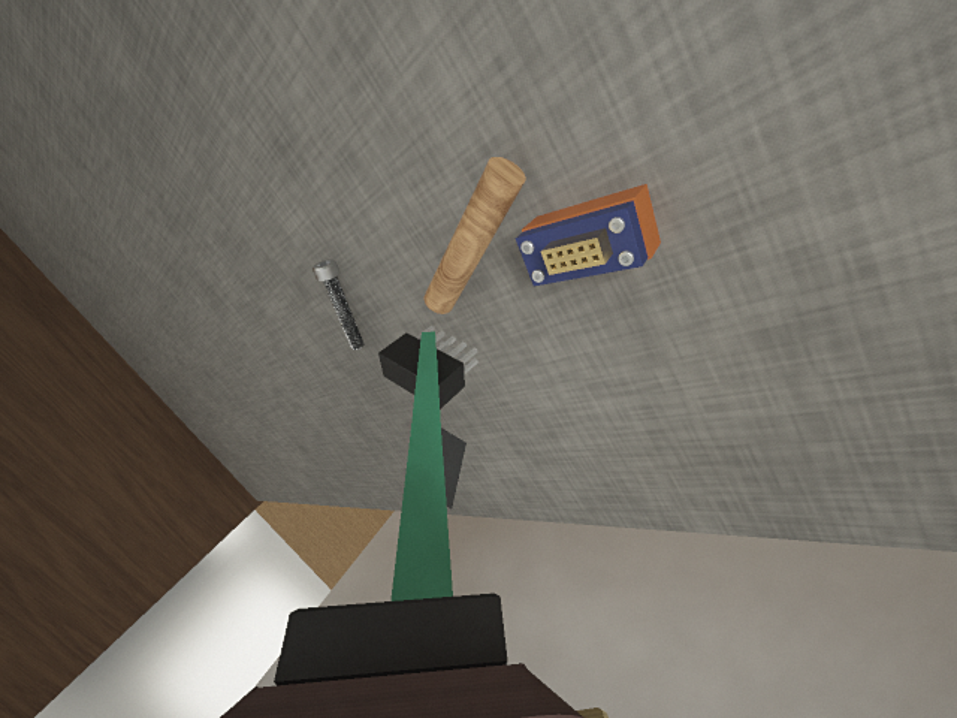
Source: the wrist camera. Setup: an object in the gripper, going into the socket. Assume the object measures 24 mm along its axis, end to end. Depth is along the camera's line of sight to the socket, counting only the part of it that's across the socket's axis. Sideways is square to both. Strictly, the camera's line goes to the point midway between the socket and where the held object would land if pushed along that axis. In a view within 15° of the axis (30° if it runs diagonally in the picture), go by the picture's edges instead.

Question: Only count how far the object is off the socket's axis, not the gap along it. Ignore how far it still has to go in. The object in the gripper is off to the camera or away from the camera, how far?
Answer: Away from the camera, 16.9 mm.
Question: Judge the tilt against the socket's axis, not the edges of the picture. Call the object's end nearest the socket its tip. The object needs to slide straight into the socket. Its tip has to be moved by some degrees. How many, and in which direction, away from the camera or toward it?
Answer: 6 degrees, away from the camera.
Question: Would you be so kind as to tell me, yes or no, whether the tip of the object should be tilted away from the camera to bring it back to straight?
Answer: Yes
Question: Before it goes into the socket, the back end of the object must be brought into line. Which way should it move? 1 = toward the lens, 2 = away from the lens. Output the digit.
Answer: 1
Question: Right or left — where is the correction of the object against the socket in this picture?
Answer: Right
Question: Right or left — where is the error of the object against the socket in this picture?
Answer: Left
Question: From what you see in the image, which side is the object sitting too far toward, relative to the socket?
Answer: The left
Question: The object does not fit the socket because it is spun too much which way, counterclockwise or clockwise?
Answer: clockwise
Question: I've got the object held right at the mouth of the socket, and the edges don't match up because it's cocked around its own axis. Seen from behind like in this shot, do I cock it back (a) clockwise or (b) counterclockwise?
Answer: b
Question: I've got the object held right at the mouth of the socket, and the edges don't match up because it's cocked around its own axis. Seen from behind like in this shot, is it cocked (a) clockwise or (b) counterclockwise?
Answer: a
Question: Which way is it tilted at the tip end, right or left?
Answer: right
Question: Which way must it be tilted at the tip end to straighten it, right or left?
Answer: left
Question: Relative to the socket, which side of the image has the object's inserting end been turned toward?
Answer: Right
